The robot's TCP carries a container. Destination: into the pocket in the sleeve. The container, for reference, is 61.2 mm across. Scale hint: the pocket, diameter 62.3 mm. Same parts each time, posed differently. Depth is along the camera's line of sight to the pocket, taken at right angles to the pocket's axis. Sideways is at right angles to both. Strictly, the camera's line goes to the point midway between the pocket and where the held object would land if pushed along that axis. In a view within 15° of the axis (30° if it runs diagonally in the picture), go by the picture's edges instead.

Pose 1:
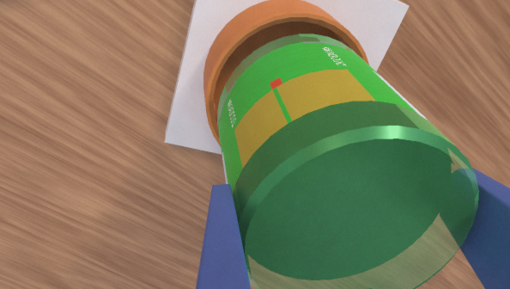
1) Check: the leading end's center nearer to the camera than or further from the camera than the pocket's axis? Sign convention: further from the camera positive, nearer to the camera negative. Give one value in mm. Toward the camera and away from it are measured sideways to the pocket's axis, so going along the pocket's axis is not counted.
0
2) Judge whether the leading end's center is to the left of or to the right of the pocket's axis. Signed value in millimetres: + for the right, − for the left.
0
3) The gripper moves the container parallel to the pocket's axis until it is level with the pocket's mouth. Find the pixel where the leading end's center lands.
(288, 102)

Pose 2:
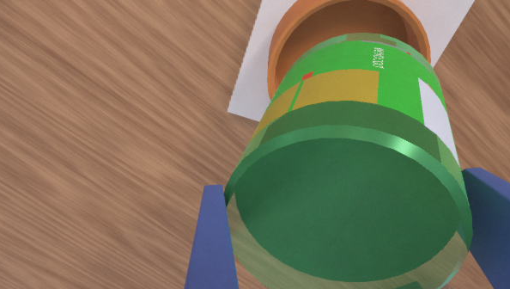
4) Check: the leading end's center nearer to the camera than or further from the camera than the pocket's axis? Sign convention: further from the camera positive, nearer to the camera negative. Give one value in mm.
2
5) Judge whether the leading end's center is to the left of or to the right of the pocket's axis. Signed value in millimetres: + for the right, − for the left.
-2
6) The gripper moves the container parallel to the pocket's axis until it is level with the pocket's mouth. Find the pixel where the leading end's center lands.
(343, 84)
